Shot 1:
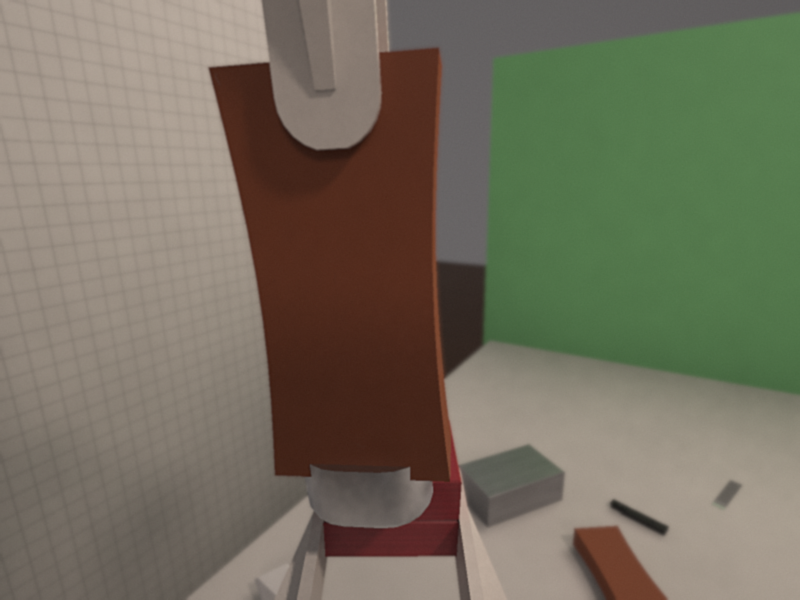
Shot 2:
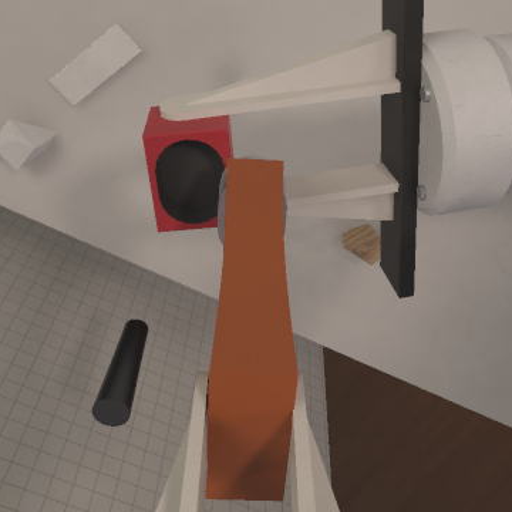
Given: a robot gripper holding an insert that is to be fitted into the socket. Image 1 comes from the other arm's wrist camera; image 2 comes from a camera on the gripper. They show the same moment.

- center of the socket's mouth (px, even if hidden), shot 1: (391, 446)
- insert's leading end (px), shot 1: (370, 494)
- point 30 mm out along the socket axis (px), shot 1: (391, 338)
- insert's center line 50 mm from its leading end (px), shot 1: (350, 269)
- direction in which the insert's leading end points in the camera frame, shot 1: [0.05, 0.95, 0.30]
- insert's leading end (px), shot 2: (252, 192)
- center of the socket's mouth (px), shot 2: (191, 183)
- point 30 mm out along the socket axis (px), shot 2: (185, 239)
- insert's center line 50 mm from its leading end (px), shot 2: (250, 312)
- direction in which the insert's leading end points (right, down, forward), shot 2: [-0.02, -0.47, 0.88]
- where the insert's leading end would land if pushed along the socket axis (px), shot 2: (252, 191)
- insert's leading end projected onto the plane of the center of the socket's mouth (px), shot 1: (371, 498)
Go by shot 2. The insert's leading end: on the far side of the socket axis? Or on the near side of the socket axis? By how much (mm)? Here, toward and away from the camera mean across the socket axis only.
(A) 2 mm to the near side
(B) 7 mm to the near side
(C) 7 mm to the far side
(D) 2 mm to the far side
D
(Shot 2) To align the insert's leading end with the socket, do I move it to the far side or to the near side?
near side
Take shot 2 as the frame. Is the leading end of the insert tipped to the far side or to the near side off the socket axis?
near side
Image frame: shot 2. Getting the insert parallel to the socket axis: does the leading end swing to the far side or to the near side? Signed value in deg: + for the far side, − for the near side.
3.8
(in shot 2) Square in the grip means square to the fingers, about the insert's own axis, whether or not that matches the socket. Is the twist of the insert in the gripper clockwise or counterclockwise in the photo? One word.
clockwise
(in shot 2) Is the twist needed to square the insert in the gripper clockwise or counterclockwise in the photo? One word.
counterclockwise
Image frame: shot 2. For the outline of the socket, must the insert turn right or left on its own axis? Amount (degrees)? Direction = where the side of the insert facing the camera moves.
left, 7.3°
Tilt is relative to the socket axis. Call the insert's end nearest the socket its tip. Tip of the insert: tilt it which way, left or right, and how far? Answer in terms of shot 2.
2.1° to the left
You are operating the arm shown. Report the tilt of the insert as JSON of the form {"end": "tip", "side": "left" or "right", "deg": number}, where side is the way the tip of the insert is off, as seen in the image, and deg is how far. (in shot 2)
{"end": "tip", "side": "right", "deg": 2.1}
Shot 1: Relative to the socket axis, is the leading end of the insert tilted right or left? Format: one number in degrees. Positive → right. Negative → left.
3.4
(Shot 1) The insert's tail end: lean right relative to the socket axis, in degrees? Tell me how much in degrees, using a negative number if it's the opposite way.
-3.4
